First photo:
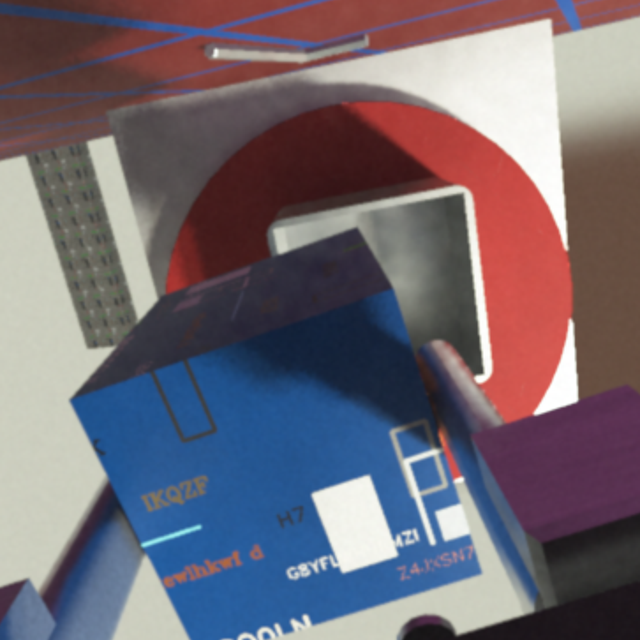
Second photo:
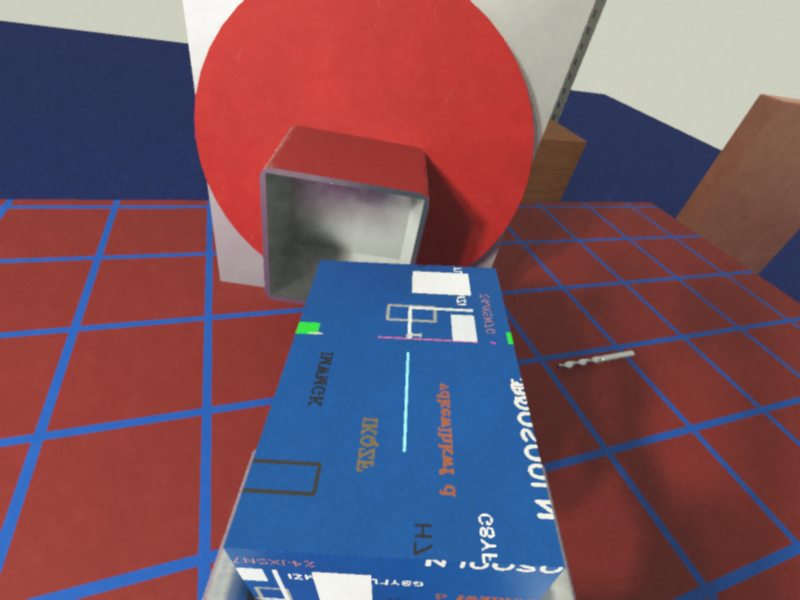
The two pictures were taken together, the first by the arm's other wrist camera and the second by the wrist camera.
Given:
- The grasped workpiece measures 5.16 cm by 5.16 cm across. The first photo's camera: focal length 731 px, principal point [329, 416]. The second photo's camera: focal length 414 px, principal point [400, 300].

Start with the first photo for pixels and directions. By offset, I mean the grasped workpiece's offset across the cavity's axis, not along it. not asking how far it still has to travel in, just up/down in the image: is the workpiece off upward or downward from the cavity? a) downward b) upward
a
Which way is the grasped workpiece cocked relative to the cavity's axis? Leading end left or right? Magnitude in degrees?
1° left
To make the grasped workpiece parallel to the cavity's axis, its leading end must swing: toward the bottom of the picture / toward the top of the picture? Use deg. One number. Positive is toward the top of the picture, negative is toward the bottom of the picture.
0
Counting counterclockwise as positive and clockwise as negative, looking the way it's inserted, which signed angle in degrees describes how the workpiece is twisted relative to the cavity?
8°
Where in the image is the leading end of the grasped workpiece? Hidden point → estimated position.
[293, 356]
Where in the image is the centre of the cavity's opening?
[383, 304]
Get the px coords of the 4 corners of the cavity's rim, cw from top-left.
[273, 229], [464, 192], [485, 375], [310, 406]
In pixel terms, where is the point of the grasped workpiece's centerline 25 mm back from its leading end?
[292, 387]
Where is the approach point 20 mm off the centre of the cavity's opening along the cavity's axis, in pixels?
[388, 320]
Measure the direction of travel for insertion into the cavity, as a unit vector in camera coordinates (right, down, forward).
[-0.01, -0.36, 0.93]
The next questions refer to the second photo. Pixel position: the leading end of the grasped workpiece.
[404, 327]
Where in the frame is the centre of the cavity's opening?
[340, 252]
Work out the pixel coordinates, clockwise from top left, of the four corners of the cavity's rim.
[265, 172], [424, 199], [398, 314], [269, 295]
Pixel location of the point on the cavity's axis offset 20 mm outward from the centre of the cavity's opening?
[333, 282]
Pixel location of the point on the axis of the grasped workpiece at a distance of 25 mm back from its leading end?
[401, 387]
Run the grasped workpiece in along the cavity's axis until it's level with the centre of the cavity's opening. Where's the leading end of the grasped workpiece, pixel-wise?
[405, 261]
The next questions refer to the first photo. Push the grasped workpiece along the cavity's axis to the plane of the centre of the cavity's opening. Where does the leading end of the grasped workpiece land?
[298, 321]
